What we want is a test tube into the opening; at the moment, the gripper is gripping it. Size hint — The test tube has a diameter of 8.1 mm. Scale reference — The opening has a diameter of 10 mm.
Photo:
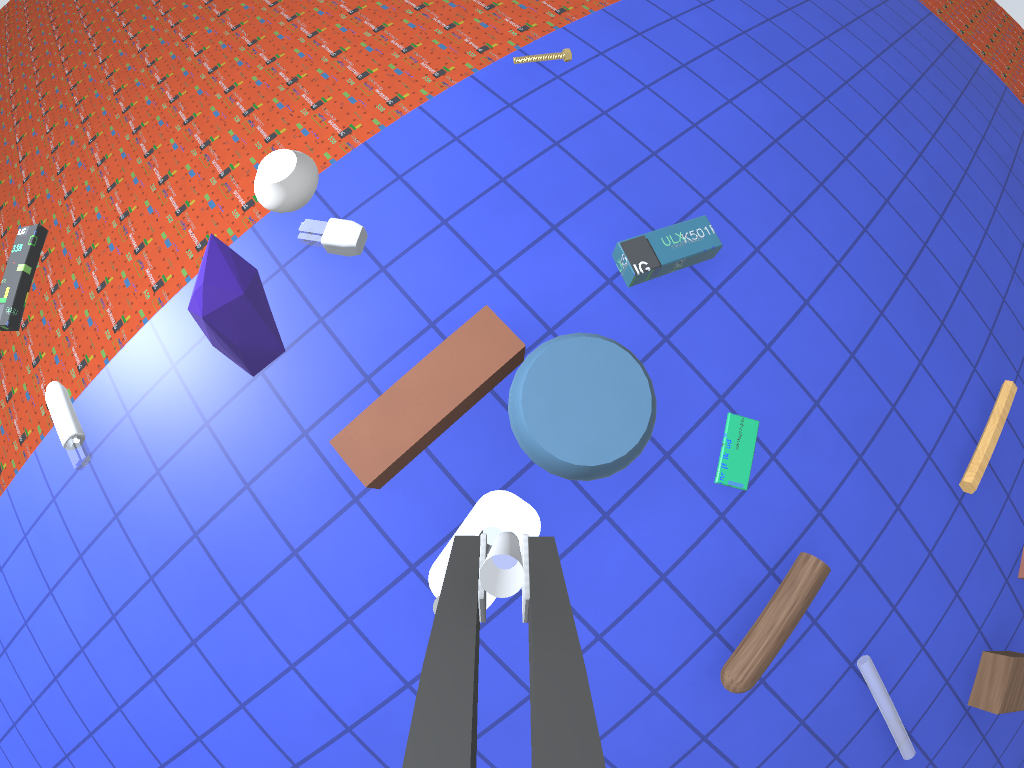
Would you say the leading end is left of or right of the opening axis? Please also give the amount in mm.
right, 5.3 mm
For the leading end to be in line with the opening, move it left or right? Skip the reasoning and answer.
left
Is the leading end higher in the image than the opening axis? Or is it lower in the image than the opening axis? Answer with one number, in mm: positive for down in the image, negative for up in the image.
0.4
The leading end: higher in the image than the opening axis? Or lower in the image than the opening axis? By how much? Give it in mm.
lower, 0.4 mm
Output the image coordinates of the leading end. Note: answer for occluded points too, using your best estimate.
[507, 542]
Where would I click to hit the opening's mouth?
[492, 540]
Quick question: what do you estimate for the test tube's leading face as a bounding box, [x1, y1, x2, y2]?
[496, 532, 517, 553]
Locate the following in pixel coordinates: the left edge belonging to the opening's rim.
[477, 540]
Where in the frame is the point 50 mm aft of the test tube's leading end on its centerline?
[505, 556]
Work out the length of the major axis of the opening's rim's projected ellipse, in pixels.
28 px
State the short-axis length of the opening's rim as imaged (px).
28 px
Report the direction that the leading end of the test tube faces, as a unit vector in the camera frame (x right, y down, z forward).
[-0.02, 0.24, 0.97]
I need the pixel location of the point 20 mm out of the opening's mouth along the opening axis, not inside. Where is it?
[490, 545]
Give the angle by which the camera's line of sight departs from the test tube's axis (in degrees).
4.1°
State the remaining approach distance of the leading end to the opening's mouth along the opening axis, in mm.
Can't tell exactly when looking along the axis: about 0 to 10 mm. A look from the side would settle it.
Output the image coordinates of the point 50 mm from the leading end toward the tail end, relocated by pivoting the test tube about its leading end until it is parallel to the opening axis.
[508, 557]
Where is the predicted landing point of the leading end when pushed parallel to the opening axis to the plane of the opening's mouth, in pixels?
[507, 541]
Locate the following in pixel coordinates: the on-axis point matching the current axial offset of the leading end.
[491, 541]
